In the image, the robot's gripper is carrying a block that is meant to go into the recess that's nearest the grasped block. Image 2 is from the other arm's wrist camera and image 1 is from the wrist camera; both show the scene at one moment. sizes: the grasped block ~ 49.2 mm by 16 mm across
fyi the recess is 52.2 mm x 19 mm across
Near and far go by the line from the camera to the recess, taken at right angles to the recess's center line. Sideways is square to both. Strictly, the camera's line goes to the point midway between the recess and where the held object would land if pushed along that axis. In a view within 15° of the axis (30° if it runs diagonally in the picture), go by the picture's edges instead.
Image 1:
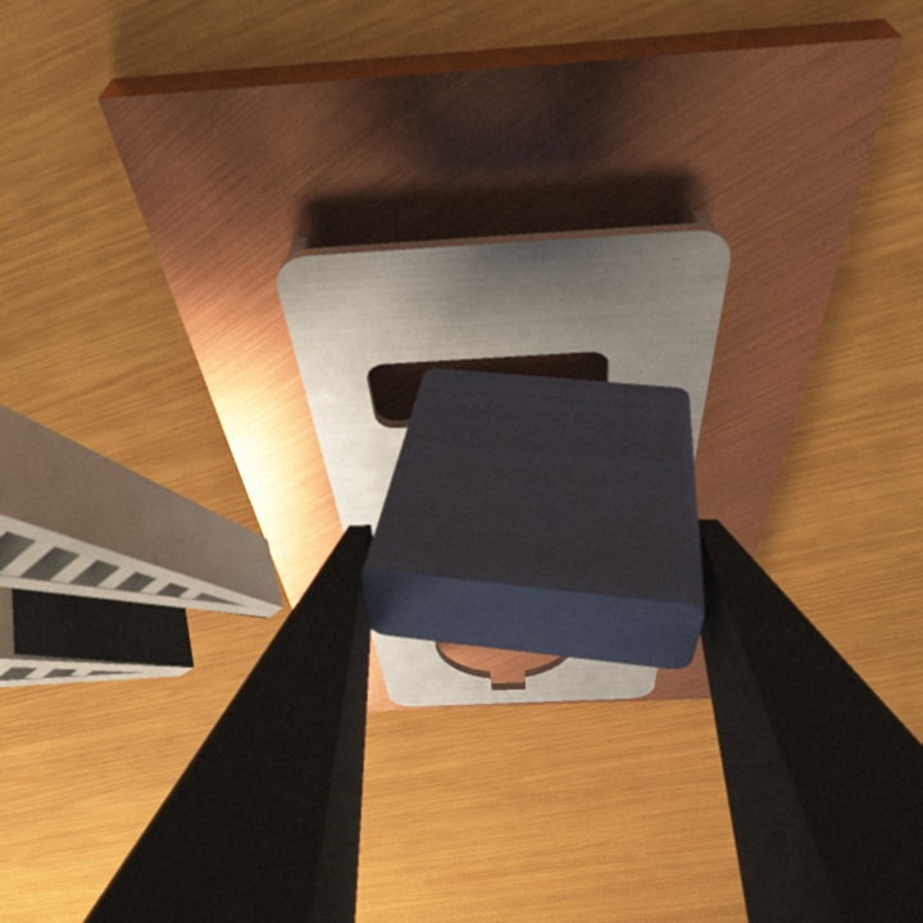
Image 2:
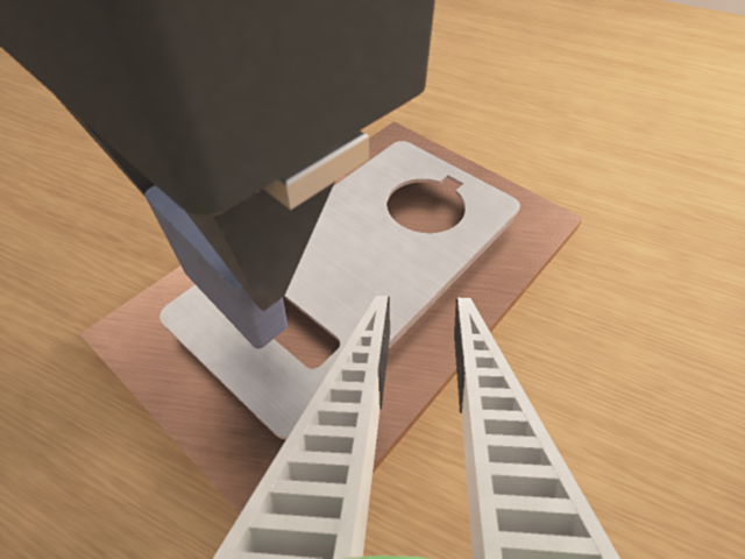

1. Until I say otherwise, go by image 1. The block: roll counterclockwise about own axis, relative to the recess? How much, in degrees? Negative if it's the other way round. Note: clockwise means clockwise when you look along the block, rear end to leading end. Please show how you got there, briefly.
Across its leading end, its midline runs from (424, 400) to (685, 422)
Matched to the recess, that would run from (424, 405) to (686, 417)
So it's rolled about 3° clockwise
=> -3
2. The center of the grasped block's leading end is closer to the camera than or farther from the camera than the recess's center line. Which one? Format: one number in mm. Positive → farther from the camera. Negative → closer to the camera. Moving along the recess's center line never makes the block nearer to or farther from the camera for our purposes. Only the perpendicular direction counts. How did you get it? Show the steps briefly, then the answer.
Image 1: leading end at (552, 411), recess at (488, 391)
Image 2: leading end at (234, 297), recess at (287, 322)
Let g be the gap along the axis, d the offset away from image 1's camera, and s the offset to the right in image 1
s ≈ 12.5 mm
In image 1 it looks 4.2 mm out along the axis: 0.66 g + 0.75 d - 0.04 s = 4.2
In image 2 it looks -17.9 mm across the axis (right is positive): 0.84 d - 0.55 s = -17.9
Solving: g = 22.0 mm, d = -13.1 mm
=> -13.1
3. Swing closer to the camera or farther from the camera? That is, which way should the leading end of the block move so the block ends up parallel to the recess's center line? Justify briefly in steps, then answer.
If it were straight, the block would be seen about 43° from end-on
It's seen about 39° from end-on
Its rear end leans 43 - 39 = 4° closer to the camera, so its leading end points farther from the camera
=> Closer
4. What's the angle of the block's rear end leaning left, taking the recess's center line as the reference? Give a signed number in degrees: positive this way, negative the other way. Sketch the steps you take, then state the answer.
Leading end at (552, 411)
30 mm back along its center line: (538, 526)
If it were straight, that would be at (566, 535)
The difference has a component of 27.2 px left
At about 6.14 px/mm, that's 27.2 / 6.14 = 4.4 mm
Its rear end leans asin(4.4 / 30) = 8° that way, so its leading end points right
=> 8
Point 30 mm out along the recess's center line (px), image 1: (492, 493)
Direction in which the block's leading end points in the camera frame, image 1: [0.15, -0.67, 0.73]
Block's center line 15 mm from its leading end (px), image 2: (228, 279)
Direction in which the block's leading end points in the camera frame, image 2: [-0.09, 0.49, 0.87]
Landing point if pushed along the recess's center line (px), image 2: (245, 326)
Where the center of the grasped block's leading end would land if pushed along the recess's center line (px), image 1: (544, 339)
